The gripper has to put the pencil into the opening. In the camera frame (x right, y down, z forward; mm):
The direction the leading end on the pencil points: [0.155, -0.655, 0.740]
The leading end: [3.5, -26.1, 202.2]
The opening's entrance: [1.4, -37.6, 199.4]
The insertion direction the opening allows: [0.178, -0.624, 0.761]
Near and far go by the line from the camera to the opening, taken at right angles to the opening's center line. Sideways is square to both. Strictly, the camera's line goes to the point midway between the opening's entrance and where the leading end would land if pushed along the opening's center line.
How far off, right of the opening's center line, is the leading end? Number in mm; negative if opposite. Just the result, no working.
6
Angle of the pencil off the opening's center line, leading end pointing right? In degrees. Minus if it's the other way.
-2
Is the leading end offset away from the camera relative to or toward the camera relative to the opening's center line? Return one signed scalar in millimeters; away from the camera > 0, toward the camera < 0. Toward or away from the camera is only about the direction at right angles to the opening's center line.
9
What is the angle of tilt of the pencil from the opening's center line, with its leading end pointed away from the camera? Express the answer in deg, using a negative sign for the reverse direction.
-2
